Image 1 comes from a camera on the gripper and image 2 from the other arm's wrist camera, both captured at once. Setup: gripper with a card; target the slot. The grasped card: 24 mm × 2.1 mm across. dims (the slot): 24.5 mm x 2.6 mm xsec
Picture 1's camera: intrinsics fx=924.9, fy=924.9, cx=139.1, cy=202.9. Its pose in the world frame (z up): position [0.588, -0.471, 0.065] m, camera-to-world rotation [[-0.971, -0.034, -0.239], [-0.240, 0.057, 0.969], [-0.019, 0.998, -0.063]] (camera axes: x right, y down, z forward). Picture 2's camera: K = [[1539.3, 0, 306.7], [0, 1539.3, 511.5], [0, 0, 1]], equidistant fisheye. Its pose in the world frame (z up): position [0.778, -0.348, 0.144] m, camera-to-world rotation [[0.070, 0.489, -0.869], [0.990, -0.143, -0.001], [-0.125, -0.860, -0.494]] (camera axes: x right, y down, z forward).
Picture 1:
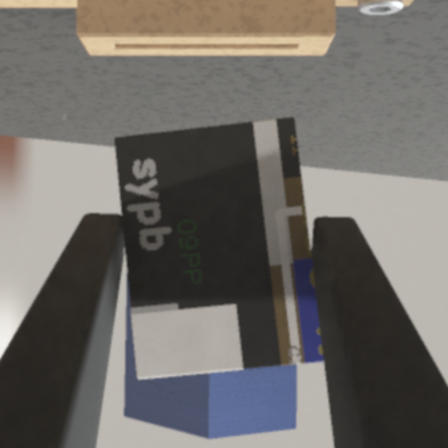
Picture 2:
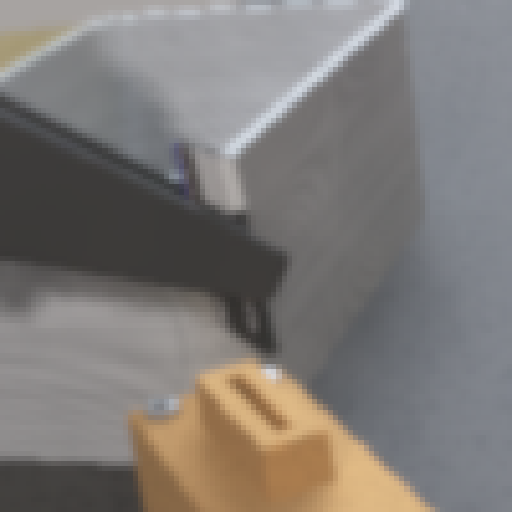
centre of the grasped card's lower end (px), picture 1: (203, 128)
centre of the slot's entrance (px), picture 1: (204, 46)
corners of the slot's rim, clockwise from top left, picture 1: (113, 44), (297, 44), (296, 48), (115, 48)
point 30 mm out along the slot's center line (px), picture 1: (201, 270)
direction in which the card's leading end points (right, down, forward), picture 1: [-0.10, -0.99, 0.12]
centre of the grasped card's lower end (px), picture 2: (248, 339)
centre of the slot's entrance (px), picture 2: (257, 401)
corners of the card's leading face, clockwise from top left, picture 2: (219, 326), (230, 322), (280, 354), (267, 358)
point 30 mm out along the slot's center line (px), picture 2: (230, 229)
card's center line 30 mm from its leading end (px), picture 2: (204, 161)
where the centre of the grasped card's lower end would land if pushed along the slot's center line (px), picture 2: (257, 401)
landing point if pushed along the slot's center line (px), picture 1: (204, 46)
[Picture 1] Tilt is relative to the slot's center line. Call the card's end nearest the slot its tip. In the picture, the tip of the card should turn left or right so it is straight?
right
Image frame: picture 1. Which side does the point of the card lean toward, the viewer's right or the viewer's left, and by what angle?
The viewer's left, 7.0°
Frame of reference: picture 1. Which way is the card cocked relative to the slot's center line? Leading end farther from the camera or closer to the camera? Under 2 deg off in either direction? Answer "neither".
farther
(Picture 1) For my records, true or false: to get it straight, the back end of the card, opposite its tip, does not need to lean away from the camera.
False
